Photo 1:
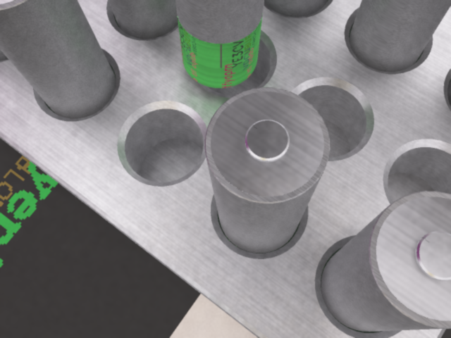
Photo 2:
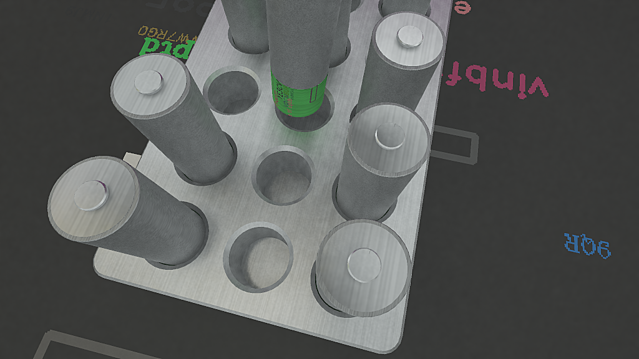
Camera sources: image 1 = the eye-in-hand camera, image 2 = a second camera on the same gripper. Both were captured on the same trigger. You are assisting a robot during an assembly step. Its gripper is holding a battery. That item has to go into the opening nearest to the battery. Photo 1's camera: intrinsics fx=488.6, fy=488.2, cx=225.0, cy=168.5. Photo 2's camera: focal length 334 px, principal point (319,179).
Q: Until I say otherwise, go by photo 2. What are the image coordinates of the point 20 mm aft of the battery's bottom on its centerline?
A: (299,63)

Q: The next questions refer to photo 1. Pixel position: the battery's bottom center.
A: (219,57)

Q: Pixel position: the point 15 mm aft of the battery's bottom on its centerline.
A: (219,21)

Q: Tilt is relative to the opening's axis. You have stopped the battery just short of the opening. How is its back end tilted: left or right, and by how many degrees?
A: Right, 3°

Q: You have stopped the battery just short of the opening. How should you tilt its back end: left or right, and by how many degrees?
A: Left, 3°

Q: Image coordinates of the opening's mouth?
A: (233,58)

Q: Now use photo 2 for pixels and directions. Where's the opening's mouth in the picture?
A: (304,105)

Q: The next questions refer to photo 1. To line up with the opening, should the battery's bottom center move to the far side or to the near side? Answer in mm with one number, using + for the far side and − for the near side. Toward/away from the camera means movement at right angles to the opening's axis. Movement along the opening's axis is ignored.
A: 1.2

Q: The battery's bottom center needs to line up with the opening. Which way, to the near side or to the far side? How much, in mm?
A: far side, 1.2 mm

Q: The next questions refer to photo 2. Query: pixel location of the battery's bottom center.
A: (298,95)

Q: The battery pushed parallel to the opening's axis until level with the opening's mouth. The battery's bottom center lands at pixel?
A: (298,99)

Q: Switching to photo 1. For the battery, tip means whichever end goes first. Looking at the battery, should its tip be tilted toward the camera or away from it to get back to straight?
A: away

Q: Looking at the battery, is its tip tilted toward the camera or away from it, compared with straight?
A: toward

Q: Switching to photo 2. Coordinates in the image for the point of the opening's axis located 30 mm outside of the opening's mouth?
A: (301,56)

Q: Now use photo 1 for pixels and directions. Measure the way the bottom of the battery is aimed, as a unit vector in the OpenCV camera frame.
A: [-0.01, 0.39, 0.92]

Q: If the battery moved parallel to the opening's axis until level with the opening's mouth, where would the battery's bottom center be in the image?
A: (220,63)

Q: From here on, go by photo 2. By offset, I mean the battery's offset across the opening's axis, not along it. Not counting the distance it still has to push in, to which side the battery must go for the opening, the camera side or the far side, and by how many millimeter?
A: To the camera side, 3.0 mm.

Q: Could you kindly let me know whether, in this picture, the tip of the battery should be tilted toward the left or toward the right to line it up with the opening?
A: The tip should be tilted toward the right.

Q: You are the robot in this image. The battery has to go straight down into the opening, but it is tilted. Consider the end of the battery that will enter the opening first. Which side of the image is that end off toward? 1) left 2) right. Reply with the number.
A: 1

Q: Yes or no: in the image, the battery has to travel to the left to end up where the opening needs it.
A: No

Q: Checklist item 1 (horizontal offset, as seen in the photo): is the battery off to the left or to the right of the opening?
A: Left
